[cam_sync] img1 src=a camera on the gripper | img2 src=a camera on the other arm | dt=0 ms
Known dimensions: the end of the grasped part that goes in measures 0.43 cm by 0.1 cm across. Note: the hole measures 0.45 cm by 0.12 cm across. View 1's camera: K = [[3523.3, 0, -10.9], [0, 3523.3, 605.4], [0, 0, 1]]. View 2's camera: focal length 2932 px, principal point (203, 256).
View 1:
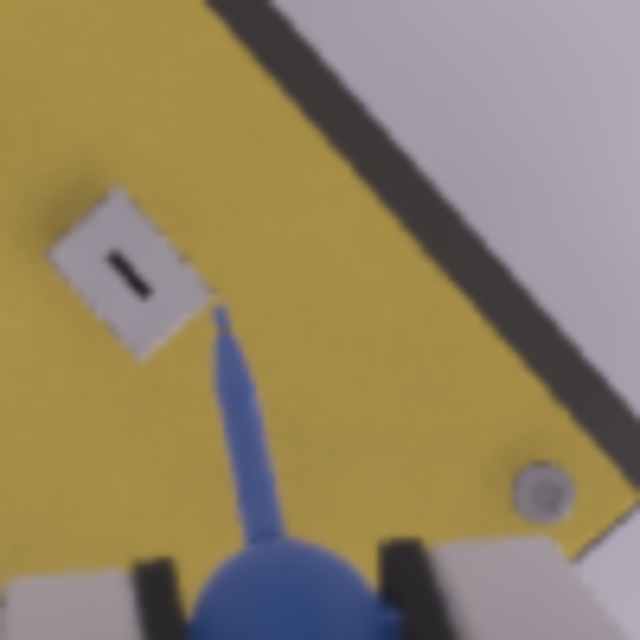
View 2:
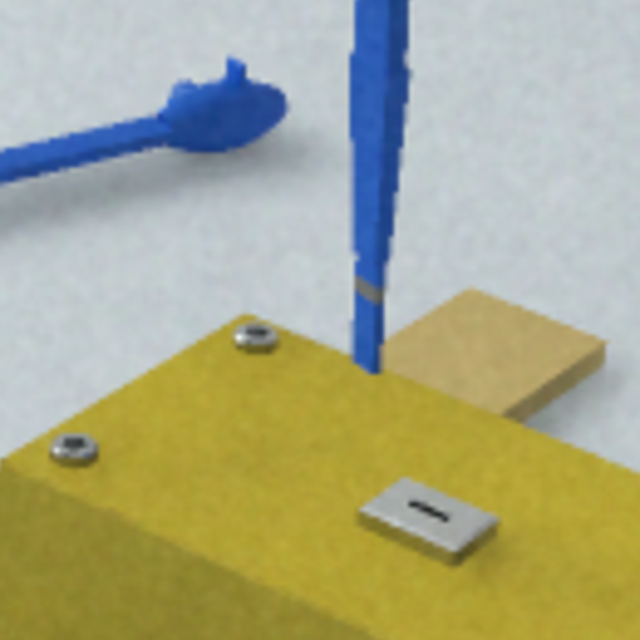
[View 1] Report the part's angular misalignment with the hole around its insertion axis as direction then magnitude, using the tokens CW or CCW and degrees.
CW 29

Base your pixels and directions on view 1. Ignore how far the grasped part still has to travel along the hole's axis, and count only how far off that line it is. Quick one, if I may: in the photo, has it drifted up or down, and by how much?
Down, 4 mm

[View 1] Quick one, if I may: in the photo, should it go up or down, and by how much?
Up, 4 mm

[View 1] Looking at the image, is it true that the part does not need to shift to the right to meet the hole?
Yes

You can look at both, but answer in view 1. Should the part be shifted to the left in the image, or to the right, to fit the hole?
It should be shifted to the left.

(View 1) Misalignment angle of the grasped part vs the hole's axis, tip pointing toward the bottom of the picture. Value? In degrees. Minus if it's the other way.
-10

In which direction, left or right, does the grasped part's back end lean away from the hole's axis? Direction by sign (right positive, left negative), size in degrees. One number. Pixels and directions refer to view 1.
0

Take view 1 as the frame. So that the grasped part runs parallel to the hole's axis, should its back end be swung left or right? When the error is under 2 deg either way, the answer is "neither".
neither
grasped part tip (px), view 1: (224, 333)
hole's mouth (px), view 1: (129, 274)
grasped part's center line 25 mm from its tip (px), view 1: (242, 420)
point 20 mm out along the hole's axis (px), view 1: (135, 285)
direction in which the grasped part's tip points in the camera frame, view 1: [0.02, -0.30, 0.95]
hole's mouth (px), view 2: (429, 510)
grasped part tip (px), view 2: (366, 367)
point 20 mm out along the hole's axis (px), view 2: (449, 330)
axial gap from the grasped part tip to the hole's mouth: 14 mm
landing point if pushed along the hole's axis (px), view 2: (353, 493)
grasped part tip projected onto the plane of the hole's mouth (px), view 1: (216, 323)

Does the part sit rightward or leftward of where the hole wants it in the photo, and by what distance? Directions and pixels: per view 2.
Leftward, 7 mm

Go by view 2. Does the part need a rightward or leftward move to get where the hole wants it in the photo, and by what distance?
Rightward, 7 mm
